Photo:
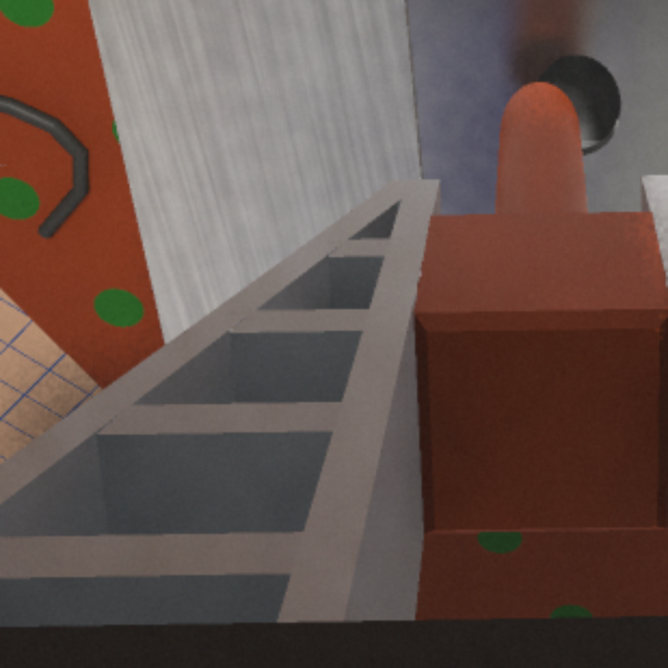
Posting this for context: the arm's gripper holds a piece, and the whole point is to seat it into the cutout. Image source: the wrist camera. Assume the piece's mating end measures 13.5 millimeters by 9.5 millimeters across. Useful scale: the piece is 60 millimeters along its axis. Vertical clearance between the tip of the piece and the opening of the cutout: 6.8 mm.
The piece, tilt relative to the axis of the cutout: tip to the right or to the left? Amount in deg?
left, 2 degrees
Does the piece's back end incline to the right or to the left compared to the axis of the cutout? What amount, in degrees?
right, 2 degrees
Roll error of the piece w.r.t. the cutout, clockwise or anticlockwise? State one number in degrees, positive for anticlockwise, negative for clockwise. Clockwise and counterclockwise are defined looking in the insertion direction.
-1
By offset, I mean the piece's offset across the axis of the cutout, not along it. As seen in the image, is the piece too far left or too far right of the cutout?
Too far left
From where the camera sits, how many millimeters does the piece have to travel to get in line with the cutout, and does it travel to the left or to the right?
4.3 mm, to the right
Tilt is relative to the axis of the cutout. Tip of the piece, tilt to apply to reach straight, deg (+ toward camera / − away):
13°
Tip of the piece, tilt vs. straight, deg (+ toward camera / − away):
-13°
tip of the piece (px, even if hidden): [540, 134]
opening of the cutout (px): [577, 106]
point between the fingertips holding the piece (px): [541, 250]
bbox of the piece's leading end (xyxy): [505, 85, 574, 181]
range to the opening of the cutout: 16.1 cm
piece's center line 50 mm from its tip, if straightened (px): [516, 471]
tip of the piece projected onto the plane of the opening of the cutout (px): [542, 102]
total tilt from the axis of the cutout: 13 degrees
